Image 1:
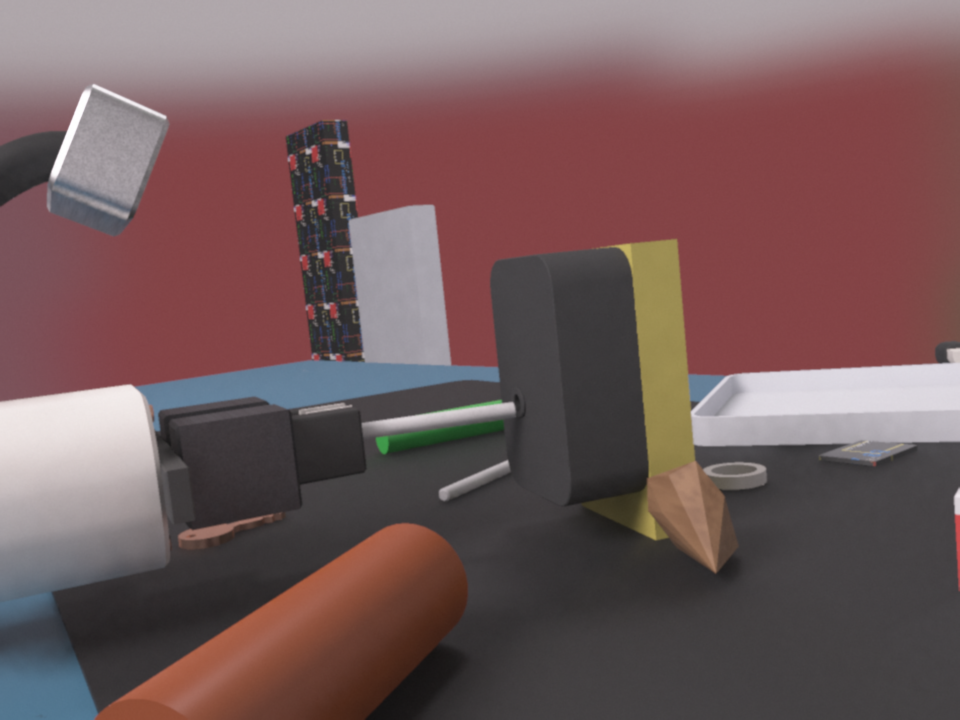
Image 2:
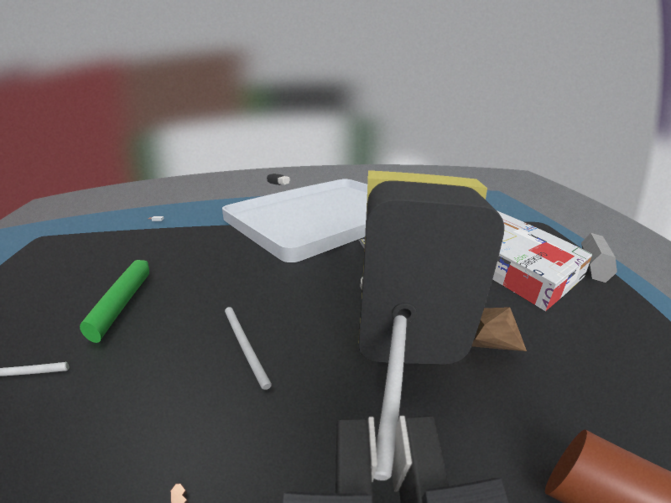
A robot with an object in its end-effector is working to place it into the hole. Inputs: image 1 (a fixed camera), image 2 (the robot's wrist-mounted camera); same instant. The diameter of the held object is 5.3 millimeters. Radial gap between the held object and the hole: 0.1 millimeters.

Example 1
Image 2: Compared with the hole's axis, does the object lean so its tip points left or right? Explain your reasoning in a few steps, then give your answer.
Tip at (400, 319)
50 mm back along its center line: (389, 420)
If it were straight, that would be at (407, 421)
The difference has a component of 18.0 px left
At about 3.34 px/mm, that's 18.0 / 3.34 = 5.4 mm
Its back end leans asin(5.4 / 50) = 6° that way, so its tip points right
Final answer: Right

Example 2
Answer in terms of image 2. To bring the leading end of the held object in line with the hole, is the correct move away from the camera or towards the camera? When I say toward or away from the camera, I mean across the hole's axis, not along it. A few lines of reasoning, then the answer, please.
Image 2: tip at (400, 319), hole at (404, 314)
Image 1: tip at (515, 409), hole at (517, 402)
Let g be the gap along the axis, d the offset away from image 2's camera, and s the offset to the right in image 2
s ≈ -1.9 mm
In image 2 it looks 1.9 mm out along the axis: 0.62 g + 0.79 d + 0.01 s = 1.9
In image 1 it looks 1.0 mm out along the axis: 0.93 g - 0.02 d - 0.36 s = 1.0
Solving: g = 0.4 mm, d = 2.1 mm
Final answer: Towards

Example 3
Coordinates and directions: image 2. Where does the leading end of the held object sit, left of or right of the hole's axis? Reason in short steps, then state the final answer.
Tip at (400, 319), hole at (404, 314)
Gap along the axis ≈ 0.4 mm
Pushed straight in, it lands at (400, 318)
Its miss has a component of 4.6 px left
Scale that way ≈ 2.4 px/mm
Offset = 4.6 / 2.4 = 1.9 mm
Final answer: Left

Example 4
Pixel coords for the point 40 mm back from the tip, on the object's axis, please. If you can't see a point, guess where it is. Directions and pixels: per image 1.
(397, 426)

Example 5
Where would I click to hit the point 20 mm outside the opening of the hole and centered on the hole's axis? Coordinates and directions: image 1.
(460, 411)

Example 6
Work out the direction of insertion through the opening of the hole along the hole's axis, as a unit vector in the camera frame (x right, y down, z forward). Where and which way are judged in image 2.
[0.11, -0.45, 0.89]

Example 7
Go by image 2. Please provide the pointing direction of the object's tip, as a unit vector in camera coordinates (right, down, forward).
[0.22, -0.44, 0.87]

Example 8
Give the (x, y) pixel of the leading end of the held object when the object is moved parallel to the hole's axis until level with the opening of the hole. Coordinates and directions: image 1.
(516, 409)

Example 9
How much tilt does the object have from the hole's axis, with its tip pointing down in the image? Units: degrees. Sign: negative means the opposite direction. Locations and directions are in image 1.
1
